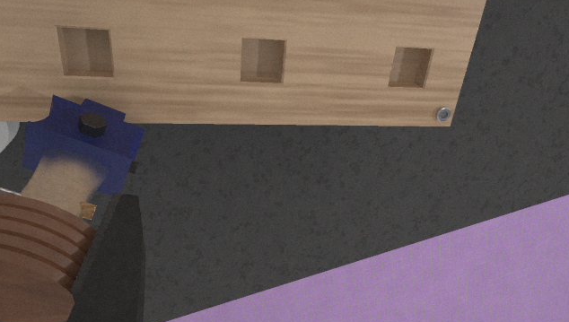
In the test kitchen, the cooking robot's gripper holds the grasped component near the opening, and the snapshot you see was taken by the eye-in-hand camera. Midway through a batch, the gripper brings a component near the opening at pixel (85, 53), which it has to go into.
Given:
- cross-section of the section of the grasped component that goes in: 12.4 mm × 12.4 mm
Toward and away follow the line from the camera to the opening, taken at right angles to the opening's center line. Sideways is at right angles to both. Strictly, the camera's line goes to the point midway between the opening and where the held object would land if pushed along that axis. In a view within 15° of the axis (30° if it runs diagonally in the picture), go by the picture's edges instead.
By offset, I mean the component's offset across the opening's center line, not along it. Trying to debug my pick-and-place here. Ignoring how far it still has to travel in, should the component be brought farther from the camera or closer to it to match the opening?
Closer

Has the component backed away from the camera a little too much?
Yes

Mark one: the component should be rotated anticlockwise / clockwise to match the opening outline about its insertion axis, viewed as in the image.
anticlockwise

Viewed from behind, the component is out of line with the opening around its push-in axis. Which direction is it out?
Clockwise

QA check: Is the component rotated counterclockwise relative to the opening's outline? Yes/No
No

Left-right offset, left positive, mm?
-14 mm

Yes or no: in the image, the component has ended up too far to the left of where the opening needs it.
No

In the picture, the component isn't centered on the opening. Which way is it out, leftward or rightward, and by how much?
Rightward, 14 mm

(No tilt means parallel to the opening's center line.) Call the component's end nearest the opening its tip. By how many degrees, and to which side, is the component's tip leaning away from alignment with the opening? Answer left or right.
2 degrees, right

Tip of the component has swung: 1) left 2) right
2

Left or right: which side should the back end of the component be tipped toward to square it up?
Right

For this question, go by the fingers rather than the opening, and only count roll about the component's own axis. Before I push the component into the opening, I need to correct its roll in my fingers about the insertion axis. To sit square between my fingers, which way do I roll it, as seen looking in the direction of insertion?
Counterclockwise

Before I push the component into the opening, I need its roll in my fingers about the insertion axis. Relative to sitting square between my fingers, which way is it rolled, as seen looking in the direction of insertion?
Clockwise

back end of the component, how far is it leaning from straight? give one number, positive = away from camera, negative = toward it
+14°

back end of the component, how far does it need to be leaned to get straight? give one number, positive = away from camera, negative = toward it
-14°

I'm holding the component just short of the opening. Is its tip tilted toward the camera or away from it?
Toward the camera.
